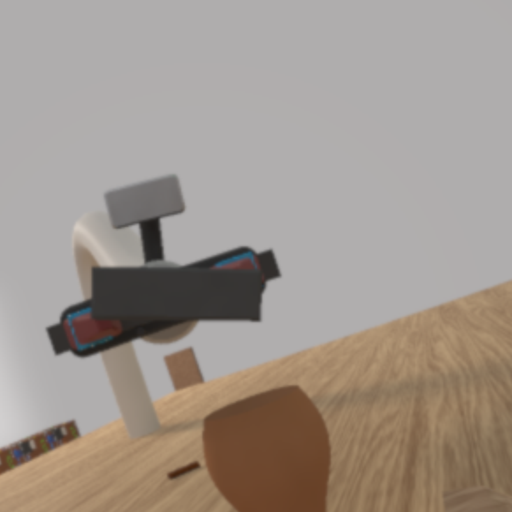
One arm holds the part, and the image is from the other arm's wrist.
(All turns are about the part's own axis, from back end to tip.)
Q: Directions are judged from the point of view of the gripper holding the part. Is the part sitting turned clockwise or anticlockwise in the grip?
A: Anticlockwise
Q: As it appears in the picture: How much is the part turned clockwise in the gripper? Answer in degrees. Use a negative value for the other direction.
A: 20
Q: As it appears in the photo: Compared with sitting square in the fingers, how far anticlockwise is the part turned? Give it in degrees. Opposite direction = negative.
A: -20
